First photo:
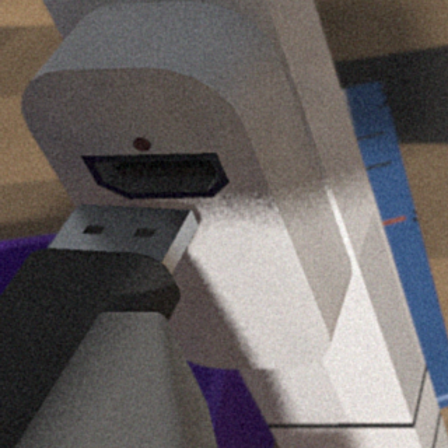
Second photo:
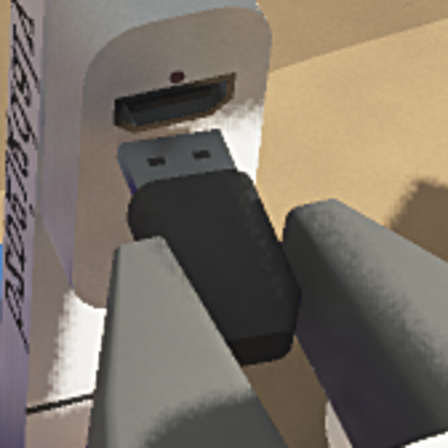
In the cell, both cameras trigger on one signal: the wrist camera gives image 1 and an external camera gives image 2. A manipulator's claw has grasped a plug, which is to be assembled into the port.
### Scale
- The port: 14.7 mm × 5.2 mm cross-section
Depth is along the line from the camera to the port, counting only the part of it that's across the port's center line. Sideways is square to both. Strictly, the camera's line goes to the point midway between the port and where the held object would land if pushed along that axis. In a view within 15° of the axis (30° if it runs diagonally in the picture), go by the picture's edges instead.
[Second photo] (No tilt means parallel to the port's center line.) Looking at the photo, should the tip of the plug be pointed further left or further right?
It should be pointed further left.
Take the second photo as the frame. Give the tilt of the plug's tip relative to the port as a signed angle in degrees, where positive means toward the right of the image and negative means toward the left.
+3°
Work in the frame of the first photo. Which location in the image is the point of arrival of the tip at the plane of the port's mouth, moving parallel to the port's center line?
(154, 197)
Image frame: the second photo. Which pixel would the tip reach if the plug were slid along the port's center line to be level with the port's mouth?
(157, 126)
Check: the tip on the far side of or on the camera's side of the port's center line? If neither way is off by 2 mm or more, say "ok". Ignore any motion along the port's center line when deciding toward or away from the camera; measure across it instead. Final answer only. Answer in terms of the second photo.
far side
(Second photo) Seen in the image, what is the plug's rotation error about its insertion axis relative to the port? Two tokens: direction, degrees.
clockwise 3
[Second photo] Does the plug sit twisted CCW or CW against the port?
It sits twisted 3° CW.
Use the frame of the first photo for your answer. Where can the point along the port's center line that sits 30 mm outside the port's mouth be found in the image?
(39, 383)
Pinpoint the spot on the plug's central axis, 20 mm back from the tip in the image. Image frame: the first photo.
(58, 354)
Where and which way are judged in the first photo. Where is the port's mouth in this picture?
(159, 176)
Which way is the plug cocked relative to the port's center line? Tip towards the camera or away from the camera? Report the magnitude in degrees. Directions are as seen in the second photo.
0 degrees
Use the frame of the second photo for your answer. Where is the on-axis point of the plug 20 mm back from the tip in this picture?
(214, 260)
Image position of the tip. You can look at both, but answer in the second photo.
(166, 146)
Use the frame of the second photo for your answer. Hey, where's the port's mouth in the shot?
(173, 105)
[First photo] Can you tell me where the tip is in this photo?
(142, 218)
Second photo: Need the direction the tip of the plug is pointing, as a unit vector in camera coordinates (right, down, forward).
[-0.26, -0.70, 0.67]
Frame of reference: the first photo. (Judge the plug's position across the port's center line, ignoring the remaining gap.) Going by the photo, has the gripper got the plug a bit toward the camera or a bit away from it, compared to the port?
A bit away from the camera, 4 mm.
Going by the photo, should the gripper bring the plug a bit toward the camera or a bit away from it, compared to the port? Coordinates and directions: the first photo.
A bit toward the camera, 4 mm.
